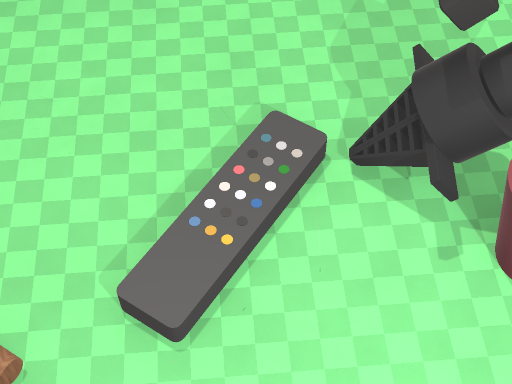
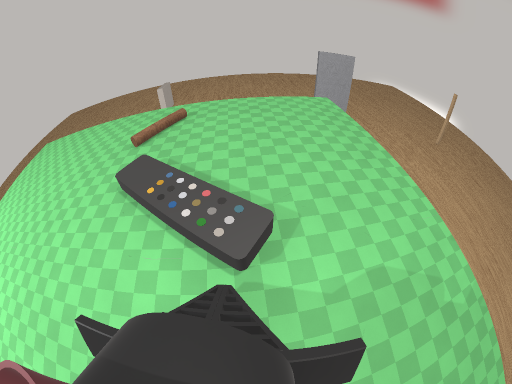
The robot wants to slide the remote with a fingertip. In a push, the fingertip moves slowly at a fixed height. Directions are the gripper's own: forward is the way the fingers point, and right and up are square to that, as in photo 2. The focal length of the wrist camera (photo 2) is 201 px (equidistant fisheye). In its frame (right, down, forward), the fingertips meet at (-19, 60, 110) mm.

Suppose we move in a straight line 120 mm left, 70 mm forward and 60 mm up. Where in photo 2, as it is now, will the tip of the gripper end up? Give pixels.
(122, 189)

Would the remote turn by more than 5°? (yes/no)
no
